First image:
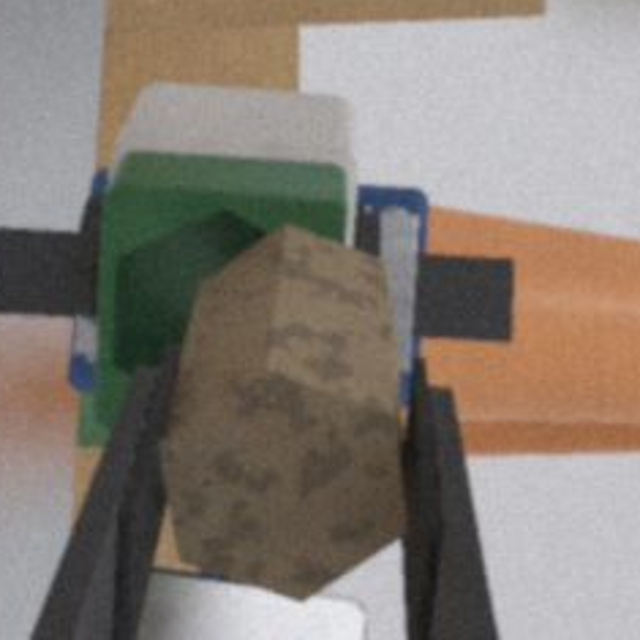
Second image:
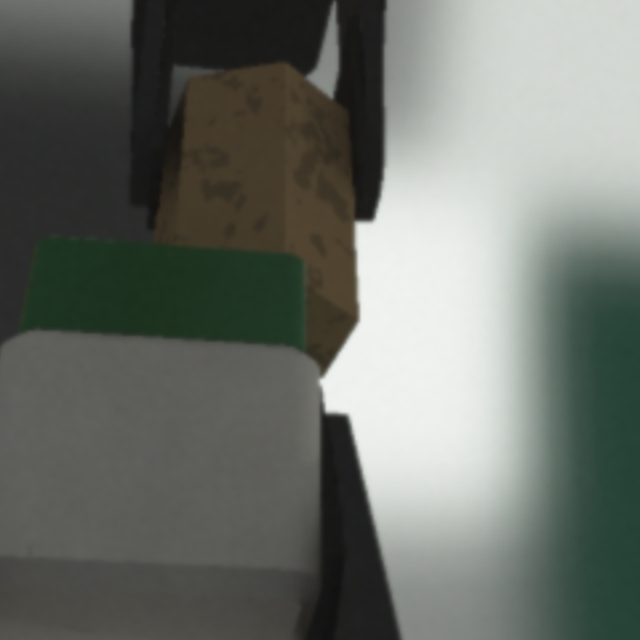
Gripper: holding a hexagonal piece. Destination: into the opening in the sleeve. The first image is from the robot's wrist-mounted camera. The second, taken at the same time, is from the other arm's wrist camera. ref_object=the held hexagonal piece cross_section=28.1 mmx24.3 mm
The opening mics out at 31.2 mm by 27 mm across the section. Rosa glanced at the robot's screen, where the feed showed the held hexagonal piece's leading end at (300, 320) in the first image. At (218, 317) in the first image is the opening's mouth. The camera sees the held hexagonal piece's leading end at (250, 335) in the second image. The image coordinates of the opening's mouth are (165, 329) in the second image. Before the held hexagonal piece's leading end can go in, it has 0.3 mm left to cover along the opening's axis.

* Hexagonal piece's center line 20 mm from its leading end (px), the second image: (254, 210)
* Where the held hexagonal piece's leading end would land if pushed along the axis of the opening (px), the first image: (300, 319)
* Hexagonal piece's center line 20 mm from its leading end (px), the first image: (292, 405)
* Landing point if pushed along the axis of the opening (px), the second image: (250, 337)
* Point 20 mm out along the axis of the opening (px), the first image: (201, 402)
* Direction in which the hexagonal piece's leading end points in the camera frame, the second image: [0.03, 0.68, -0.73]

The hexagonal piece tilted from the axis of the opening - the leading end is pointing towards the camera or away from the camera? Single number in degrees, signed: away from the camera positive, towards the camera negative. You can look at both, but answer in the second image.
0

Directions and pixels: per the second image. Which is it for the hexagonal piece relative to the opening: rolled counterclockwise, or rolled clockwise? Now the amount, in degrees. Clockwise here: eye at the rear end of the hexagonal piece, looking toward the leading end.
Counterclockwise, 11°
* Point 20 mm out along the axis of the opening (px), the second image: (178, 204)

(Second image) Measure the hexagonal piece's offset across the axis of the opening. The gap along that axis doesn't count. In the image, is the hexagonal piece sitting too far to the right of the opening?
Yes
